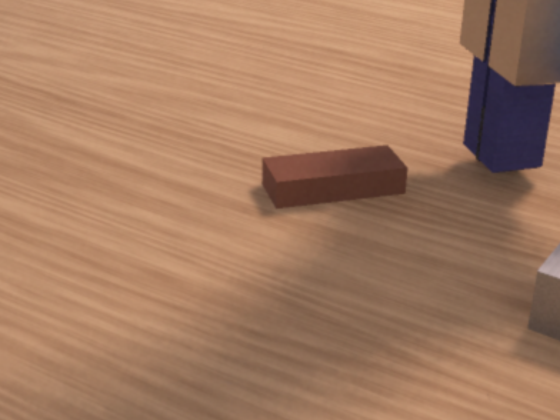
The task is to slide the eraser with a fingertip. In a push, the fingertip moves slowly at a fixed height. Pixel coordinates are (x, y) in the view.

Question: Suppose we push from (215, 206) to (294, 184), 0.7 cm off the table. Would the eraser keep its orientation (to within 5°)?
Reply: Yes
